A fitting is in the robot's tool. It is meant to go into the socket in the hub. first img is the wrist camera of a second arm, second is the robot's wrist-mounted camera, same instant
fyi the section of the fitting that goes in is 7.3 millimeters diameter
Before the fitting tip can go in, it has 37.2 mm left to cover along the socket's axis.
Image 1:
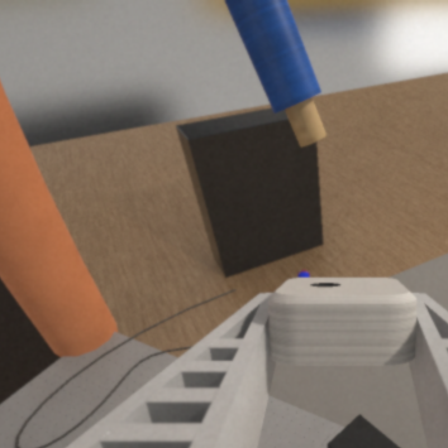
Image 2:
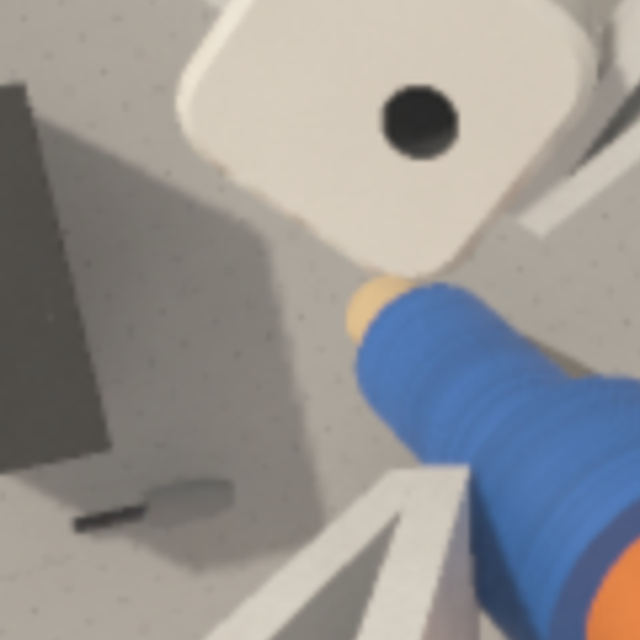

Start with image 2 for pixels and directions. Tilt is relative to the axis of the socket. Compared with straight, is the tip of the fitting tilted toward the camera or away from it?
The tip is tilted 12.1° away from the camera.
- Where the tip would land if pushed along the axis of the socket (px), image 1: [315, 283]
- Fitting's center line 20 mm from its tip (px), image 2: [481, 408]
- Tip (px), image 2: [385, 313]
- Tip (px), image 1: [313, 141]
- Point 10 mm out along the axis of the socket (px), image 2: [408, 158]
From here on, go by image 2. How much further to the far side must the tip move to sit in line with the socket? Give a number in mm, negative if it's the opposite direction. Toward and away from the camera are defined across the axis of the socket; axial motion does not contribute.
-3.1
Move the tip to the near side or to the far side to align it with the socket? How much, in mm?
3.1 mm to the near side
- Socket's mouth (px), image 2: [420, 122]
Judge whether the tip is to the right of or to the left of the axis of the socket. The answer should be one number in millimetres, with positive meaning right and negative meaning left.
+2.0
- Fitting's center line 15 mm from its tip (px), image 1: [288, 79]
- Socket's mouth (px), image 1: [325, 284]
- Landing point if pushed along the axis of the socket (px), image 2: [430, 155]
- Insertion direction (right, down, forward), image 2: [0.00, -0.51, 0.86]
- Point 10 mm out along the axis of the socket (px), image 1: [325, 247]
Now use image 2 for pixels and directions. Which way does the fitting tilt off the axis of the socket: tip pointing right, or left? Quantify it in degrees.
27.1° left
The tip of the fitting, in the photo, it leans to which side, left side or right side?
left
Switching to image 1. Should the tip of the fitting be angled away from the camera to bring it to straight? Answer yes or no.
no
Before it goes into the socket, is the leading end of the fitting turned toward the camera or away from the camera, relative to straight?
away
